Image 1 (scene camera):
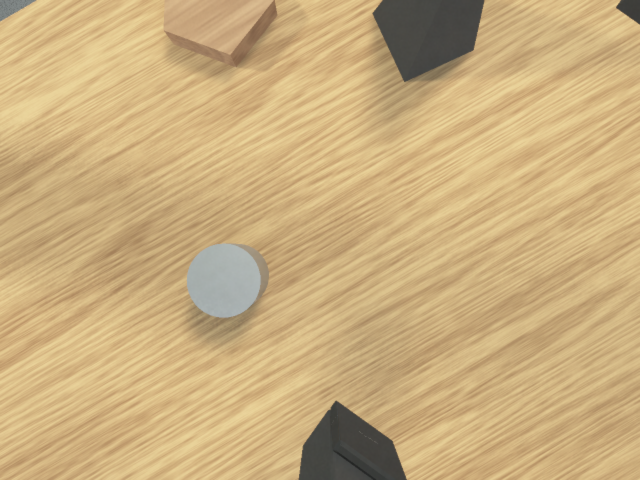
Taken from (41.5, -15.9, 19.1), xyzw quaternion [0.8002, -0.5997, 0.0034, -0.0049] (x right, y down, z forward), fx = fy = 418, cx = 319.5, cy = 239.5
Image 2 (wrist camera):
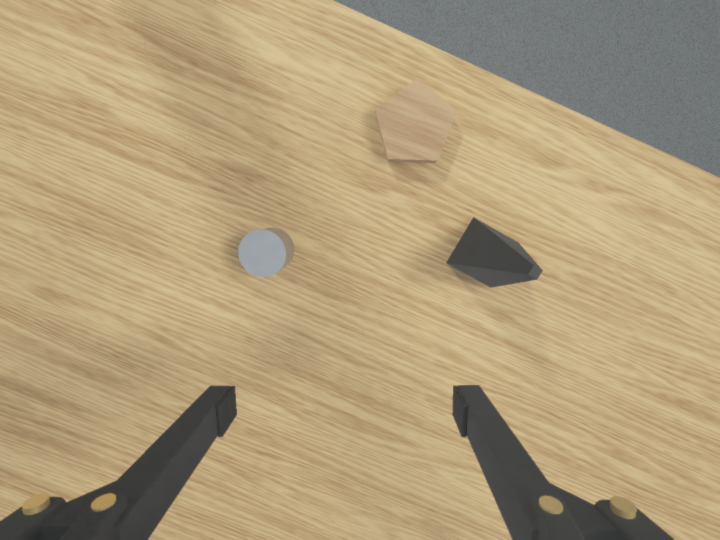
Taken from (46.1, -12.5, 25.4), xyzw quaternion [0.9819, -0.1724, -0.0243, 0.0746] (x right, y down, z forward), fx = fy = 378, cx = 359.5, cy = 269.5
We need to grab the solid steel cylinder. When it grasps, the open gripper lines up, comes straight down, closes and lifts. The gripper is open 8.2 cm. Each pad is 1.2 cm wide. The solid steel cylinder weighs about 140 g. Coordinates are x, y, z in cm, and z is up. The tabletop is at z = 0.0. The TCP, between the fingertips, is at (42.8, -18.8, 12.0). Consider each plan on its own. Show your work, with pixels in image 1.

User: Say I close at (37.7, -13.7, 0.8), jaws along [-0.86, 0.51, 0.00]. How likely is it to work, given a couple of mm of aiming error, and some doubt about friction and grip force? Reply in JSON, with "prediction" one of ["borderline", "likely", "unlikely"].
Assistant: Open fingertips: (178, 380) and (315, 251)
Their height above the table: 0.8 cm
Way in: clear.
The fingers overlap it by 1.9 cm from their tips.
They only catch its edge, so the first finger pushes it aside.
Answer: {"prediction": "unlikely"}

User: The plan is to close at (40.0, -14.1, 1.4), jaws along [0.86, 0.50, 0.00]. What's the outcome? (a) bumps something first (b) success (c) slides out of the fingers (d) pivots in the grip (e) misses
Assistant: Open fingertips: (244, 174) and (290, 362)
Their height above the table: 1.4 cm
Way in: clear.
The fingers overlap it by 1.3 cm from their tips.
They meet a corner or a slope.
That's too steep for friction to hold.
Answer: c

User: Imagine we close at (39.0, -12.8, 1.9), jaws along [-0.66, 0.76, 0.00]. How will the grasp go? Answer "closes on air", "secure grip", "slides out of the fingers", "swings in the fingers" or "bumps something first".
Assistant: Open fingertips: (138, 324) and (319, 241)
Their height above the table: 1.9 cm
Way in: clear.
The fingers overlap it by 0.8 cm from their tips.
Width at the pads: 2.8 cm
Once gripped, the pads press on it head-on.
Weight: about 140 g
Center of mass: (231, 277), 0.2 cm horizontally from the middle of where it's gripped
The pads can hold that.
Answer: secure grip

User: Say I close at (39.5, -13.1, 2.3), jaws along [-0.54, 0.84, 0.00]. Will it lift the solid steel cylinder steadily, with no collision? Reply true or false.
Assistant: Open fingertips: (139, 303) and (336, 244)
Their height above the table: 2.3 cm
Way in: clear.
The fingers overlap it by 0.4 cm from their tips.
Width at the pads: 2.8 cm
Once gripped, the pads press on it head-on.
Weight: about 140 g
Center of mass: (231, 277), 0.1 cm horizontally from the middle of where it's gripped
The pads can hold that.
Answer: true

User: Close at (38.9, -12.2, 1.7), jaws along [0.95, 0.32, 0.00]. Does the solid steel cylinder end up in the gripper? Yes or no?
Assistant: Open fingertips: (212, 181) and (219, 378)
Their height above the table: 1.7 cm
Way in: clear.
The fingers overlap it by 1.0 cm from their tips.
Width at the pads: 2.8 cm
Once gripped, the pads press on it head-on.
Weight: about 140 g
Center of mass: (231, 277), 0.6 cm horizontally from the middle of where it's gripped
The pads can hold that.
Answer: Yes
